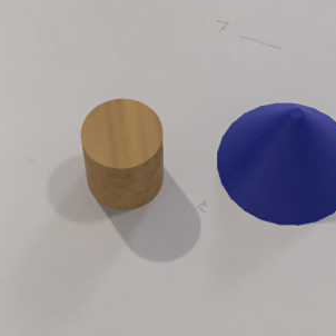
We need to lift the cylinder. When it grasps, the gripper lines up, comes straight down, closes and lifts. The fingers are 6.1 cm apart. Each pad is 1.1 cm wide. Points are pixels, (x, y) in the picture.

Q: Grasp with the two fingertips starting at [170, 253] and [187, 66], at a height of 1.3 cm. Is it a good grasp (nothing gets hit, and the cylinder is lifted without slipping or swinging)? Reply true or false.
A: false
